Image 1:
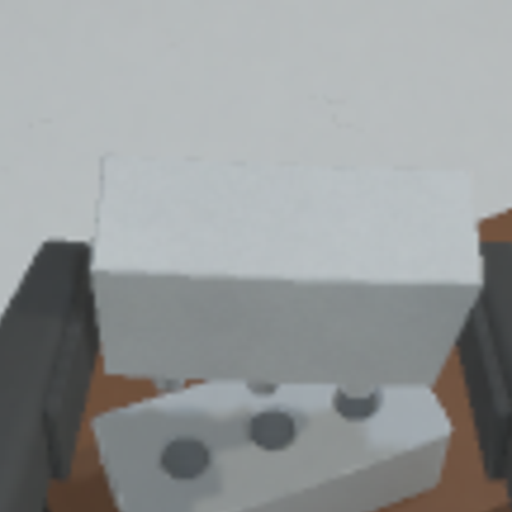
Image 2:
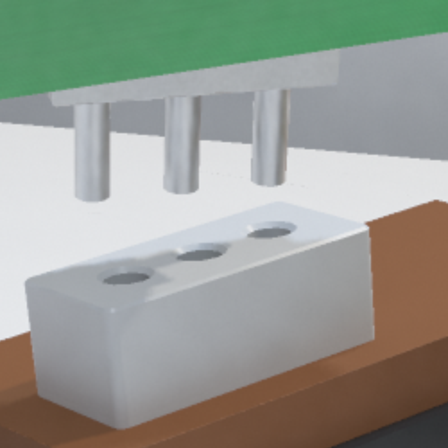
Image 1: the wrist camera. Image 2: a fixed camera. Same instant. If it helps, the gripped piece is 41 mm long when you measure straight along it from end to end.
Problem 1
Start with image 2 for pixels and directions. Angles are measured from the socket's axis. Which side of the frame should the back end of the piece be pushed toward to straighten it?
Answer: Left
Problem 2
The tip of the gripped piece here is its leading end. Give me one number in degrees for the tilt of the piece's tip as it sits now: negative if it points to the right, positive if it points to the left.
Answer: +6°
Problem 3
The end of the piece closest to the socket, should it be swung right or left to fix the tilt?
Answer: It should be swung right.
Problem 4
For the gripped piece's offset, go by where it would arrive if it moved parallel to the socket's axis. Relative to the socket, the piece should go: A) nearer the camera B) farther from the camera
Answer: A
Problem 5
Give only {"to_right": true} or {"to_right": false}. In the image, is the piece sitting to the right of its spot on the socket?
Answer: {"to_right": false}
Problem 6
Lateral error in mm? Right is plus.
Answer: -1.6 mm
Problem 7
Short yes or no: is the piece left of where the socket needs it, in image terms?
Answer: Yes
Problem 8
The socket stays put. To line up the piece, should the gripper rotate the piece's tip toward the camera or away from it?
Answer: Rotate the tip 8° toward the camera.
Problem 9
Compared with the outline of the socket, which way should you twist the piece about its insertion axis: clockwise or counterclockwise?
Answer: Twist it counterclockwise.
